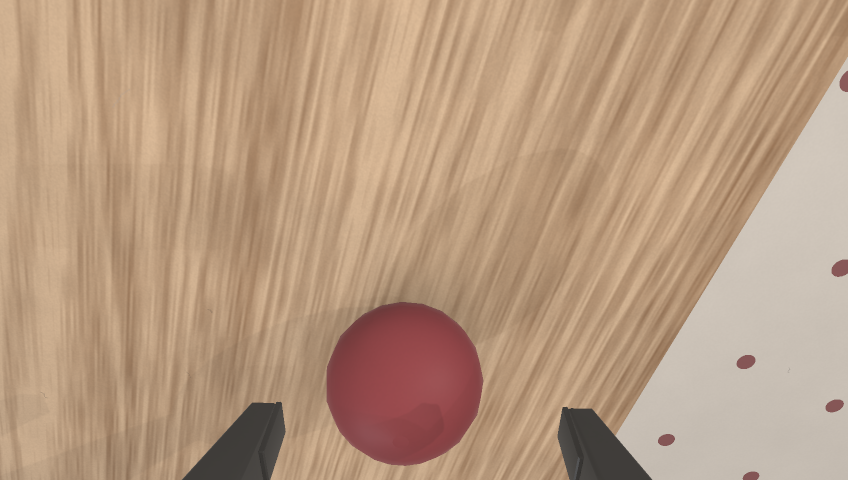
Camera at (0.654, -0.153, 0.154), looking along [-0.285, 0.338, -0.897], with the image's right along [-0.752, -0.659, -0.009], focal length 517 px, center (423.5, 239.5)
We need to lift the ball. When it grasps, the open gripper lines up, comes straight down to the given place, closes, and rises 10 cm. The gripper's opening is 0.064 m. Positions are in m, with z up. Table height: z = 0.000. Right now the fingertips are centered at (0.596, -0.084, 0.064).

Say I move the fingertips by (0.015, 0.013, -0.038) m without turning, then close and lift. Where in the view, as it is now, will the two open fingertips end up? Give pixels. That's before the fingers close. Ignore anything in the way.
(252, 320) and (465, 323)

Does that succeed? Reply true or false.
false

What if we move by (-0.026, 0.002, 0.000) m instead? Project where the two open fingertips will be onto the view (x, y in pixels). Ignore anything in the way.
(367, 473) and (625, 477)
